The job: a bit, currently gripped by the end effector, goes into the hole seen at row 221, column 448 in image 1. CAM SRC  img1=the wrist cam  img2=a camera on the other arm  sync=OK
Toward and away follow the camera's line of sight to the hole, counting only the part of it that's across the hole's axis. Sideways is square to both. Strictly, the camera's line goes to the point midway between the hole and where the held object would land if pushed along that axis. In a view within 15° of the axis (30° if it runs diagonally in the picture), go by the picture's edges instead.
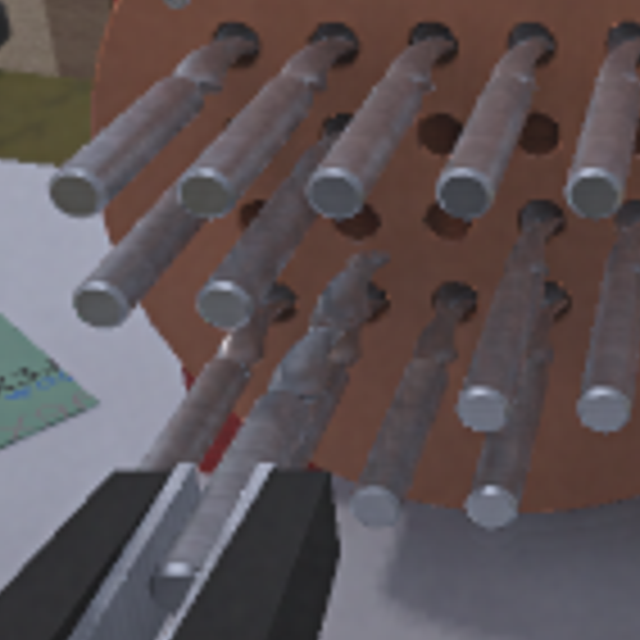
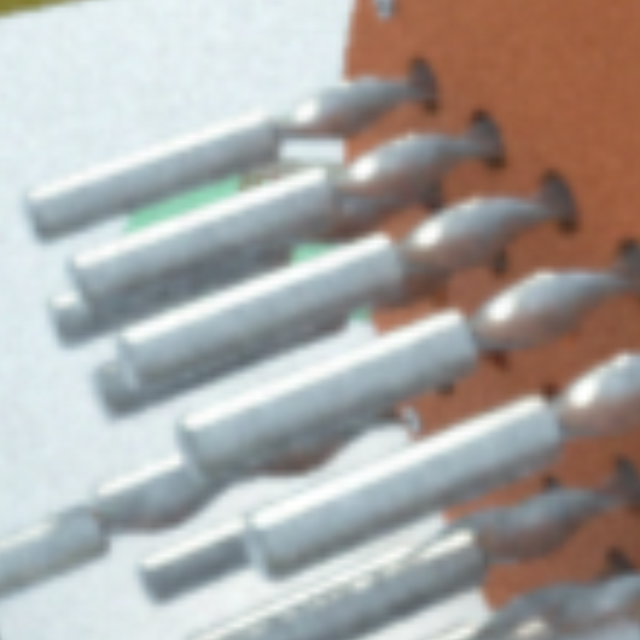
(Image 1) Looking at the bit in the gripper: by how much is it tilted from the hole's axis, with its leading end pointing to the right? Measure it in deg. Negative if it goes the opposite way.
0
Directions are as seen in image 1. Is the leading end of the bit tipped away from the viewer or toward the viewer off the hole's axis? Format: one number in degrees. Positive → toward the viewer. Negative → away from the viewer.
-1
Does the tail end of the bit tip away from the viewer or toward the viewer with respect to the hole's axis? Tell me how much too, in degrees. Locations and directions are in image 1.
1 degree toward
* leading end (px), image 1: (369, 260)
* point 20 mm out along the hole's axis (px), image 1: (420, 284)
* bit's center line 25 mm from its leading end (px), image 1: (316, 352)
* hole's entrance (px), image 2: (557, 413)
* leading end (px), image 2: (391, 411)
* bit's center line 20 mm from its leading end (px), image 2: (240, 471)
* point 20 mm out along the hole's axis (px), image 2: (414, 473)
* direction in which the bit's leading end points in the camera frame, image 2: [0.84, -0.37, 0.39]
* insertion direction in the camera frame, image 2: [0.84, -0.38, 0.38]
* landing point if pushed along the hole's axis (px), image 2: (524, 357)
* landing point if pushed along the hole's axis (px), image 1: (400, 202)
